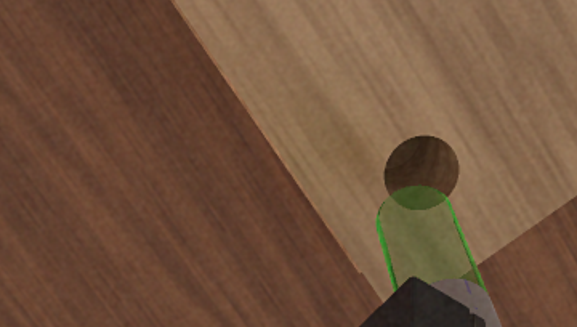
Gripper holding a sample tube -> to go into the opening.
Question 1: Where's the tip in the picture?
[413, 216]

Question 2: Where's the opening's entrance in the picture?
[421, 173]

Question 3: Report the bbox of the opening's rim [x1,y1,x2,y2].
[384, 135, 458, 210]

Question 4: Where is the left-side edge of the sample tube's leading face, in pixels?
[378, 217]

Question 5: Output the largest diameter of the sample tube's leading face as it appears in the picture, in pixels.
71 px

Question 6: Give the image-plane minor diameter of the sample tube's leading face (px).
60 px

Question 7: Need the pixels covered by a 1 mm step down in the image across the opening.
5.6

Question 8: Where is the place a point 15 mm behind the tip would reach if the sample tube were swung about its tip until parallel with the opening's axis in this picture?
[443, 253]

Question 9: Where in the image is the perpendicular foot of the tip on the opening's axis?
[453, 206]

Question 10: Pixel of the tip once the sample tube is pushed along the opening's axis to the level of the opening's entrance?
[385, 182]

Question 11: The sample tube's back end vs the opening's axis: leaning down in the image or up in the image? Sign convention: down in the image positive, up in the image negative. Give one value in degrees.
11

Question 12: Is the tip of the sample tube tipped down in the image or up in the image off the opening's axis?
Up

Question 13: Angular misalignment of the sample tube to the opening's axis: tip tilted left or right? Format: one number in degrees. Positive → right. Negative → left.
5

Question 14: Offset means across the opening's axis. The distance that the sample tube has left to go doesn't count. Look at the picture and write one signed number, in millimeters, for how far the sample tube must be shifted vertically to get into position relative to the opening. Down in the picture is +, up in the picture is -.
-1.1 mm

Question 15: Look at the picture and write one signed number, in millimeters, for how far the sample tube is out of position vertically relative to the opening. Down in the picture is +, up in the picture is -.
+1.1 mm
